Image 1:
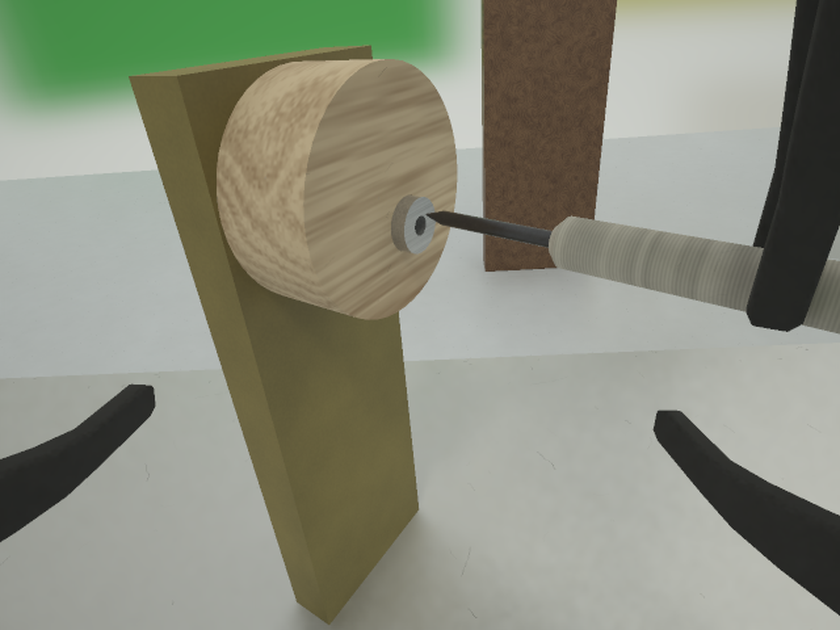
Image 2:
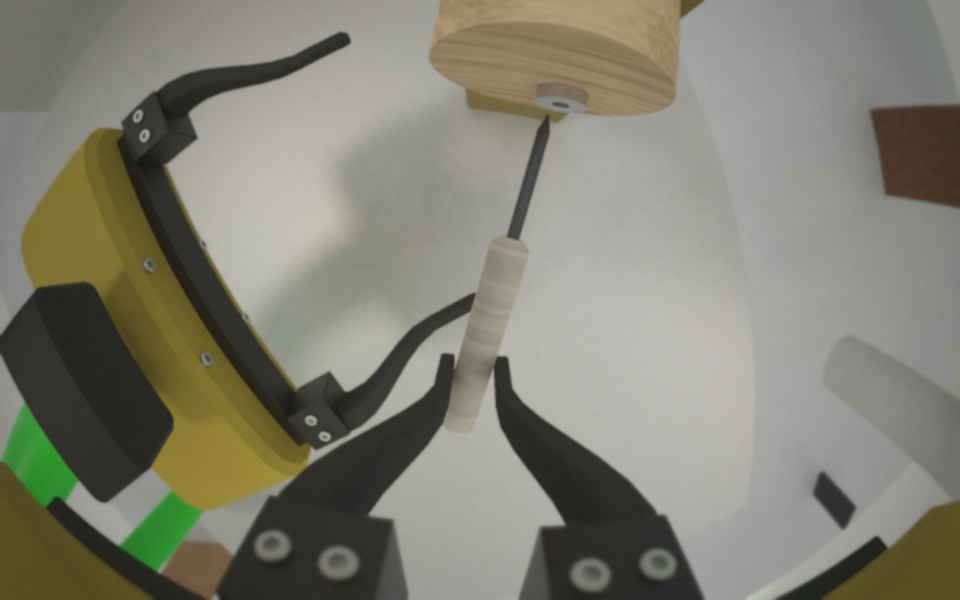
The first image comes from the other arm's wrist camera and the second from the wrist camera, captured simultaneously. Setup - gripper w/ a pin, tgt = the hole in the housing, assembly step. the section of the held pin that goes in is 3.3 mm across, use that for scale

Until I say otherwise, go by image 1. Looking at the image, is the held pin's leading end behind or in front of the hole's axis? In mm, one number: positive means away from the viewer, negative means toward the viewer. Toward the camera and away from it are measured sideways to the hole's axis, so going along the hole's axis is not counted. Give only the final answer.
-5
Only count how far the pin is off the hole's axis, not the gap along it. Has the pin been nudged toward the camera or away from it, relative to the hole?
Toward it
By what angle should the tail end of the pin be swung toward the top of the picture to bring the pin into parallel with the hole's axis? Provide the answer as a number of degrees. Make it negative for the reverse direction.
2
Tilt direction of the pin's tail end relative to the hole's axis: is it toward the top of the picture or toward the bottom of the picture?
down
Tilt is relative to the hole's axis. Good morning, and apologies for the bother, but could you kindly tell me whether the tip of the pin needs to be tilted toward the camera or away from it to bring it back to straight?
Toward
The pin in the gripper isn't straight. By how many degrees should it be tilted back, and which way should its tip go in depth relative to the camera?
7°, tip toward the camera
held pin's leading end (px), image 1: (426, 214)
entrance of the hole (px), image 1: (420, 225)
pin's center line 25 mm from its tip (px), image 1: (522, 233)
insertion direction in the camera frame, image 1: [-0.83, -0.23, 0.51]
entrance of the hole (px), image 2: (560, 105)
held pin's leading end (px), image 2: (548, 114)
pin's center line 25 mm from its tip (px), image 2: (521, 209)
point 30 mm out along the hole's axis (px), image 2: (543, 216)
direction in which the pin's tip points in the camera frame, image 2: [0.27, -0.93, -0.27]
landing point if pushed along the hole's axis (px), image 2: (550, 97)
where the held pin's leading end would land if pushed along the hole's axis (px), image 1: (411, 212)
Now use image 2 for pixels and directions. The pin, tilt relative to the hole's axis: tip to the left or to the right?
right
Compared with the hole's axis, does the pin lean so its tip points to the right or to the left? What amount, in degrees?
7° right
